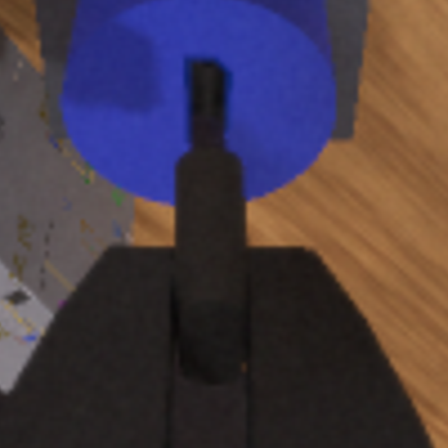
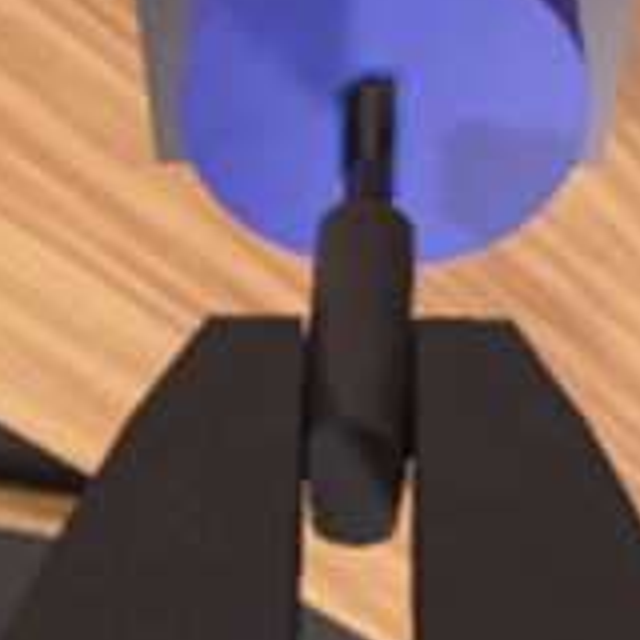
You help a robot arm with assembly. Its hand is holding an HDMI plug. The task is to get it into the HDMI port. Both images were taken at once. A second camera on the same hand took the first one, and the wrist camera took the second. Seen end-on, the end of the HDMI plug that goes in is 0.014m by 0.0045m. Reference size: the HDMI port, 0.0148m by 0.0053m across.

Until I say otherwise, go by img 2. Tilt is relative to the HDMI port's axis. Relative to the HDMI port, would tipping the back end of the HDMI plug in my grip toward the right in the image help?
Yes
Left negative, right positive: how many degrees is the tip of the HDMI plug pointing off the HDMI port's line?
2°
